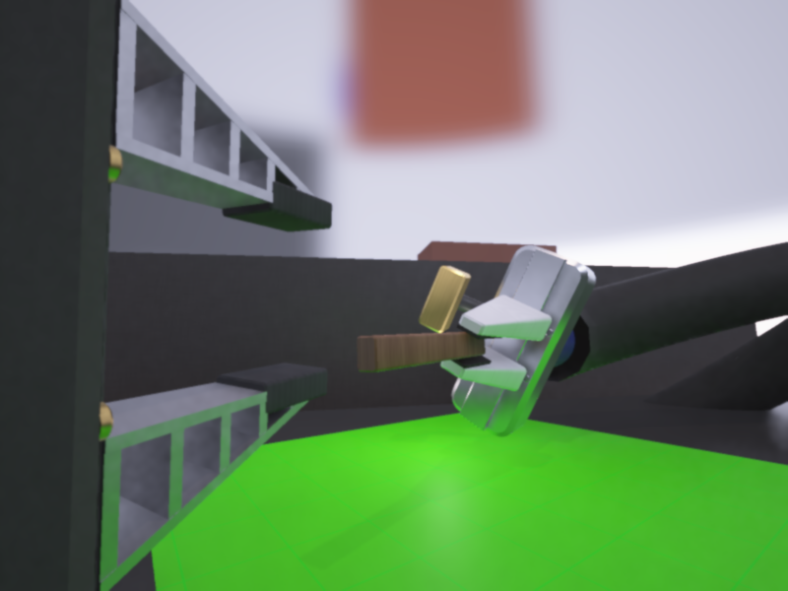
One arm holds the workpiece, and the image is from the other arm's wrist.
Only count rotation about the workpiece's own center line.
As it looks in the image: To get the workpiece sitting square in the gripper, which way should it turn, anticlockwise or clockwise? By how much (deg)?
clockwise, 29°
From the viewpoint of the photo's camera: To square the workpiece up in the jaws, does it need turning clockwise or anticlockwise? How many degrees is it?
clockwise, 29°
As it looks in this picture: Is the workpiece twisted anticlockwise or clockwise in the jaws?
anticlockwise
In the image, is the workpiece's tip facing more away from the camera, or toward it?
toward
